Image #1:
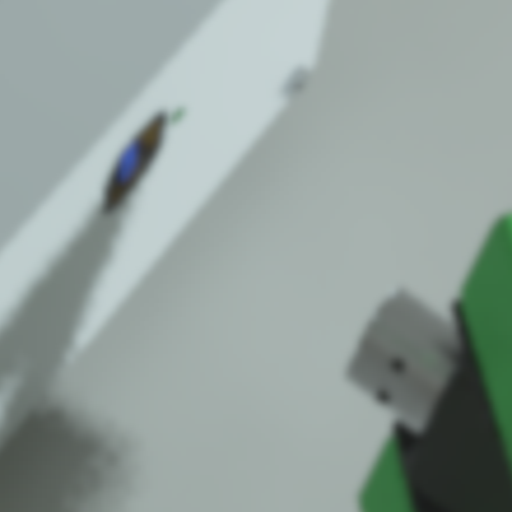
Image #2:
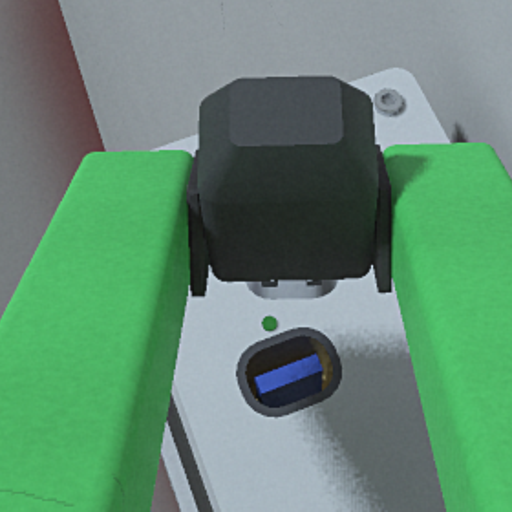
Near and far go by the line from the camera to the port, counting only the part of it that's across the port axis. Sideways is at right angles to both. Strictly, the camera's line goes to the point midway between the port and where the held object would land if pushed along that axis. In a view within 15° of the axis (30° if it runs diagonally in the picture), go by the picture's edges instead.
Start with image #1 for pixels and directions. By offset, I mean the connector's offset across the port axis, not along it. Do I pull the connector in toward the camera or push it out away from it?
Pull it in toward the camera, 0.9 mm.
